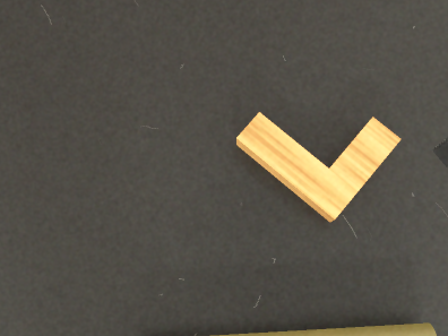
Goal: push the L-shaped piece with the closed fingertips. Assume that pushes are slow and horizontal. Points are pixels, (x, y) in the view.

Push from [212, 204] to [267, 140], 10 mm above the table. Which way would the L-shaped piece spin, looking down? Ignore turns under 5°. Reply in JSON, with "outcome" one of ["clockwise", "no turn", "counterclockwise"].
{"outcome": "clockwise"}
